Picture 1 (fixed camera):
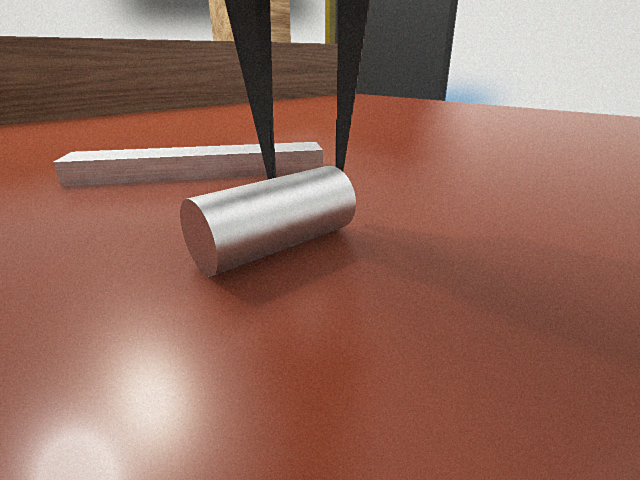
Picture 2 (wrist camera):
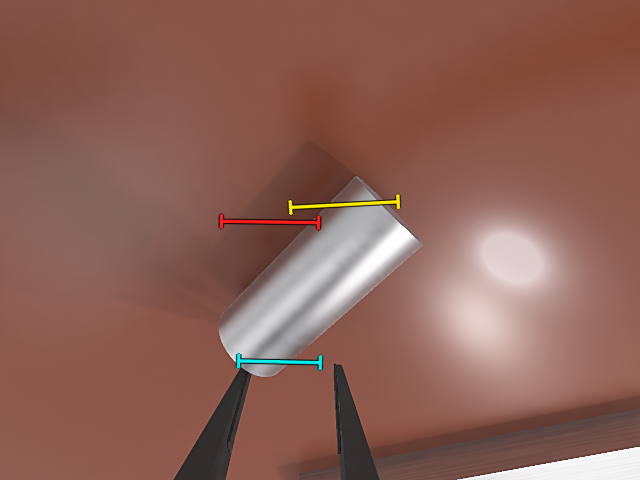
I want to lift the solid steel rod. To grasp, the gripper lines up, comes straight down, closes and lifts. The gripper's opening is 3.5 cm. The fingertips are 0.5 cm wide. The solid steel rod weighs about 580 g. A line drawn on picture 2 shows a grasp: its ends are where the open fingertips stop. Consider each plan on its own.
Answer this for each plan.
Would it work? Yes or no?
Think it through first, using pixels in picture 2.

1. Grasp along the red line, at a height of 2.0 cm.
Open fingertips: (221, 221) and (318, 222)
Way in: a finger hits the solid steel rod at (327, 237).
Answer: No

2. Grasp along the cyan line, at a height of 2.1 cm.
Open fingertips: (238, 360) and (320, 362)
Way in: clear.
The fingers overlap it by 1.1 cm from their tips.
They meet a corner or a slope.
That's too steep for friction to hold.
Answer: No
